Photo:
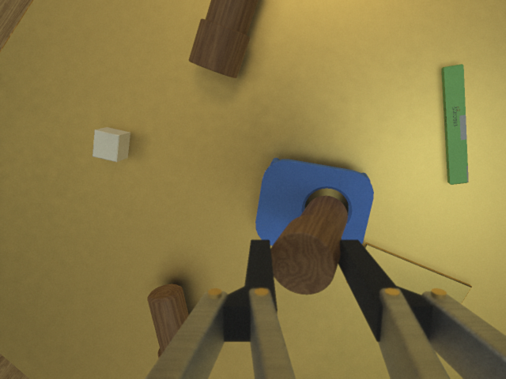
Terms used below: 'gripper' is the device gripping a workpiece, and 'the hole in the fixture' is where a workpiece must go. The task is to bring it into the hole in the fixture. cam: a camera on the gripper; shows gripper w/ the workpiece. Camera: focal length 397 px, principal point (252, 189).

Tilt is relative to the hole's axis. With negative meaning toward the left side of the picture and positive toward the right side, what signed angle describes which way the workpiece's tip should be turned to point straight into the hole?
-11°
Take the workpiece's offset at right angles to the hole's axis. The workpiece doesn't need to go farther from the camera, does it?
No, it doesn't.
